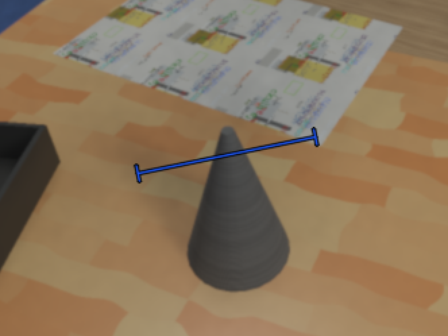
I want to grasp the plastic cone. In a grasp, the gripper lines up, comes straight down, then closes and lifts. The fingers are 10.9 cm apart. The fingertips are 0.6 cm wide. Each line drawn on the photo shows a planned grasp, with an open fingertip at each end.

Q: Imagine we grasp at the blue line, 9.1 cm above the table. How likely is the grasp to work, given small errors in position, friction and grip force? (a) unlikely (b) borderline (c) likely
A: c
